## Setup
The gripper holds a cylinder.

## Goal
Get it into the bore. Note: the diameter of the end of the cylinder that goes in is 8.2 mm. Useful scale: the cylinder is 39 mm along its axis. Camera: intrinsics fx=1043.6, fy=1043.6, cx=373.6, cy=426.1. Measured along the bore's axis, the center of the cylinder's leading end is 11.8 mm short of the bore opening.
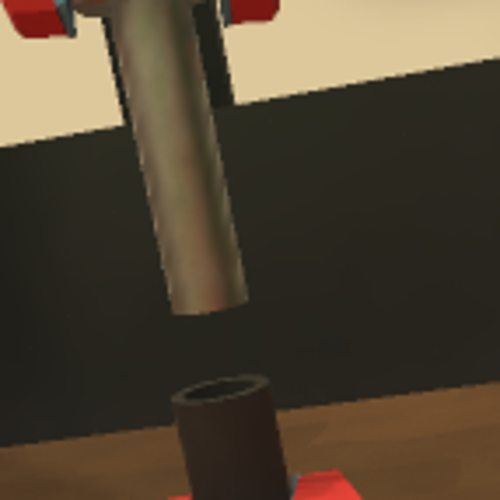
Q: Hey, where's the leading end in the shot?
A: (210, 306)

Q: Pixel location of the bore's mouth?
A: (220, 389)

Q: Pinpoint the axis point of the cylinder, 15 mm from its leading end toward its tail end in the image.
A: (181, 164)

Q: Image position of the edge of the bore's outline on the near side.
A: (221, 397)

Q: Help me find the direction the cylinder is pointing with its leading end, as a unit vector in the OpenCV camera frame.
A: [0.16, 0.95, 0.27]

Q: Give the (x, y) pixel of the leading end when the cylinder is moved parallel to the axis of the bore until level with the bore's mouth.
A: (232, 411)

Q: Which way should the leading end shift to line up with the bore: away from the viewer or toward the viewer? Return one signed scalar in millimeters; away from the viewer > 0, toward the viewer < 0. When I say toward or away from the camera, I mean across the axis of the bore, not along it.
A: 13.2

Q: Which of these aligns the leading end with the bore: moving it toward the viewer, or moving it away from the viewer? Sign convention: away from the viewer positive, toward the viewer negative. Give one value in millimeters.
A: 13.2
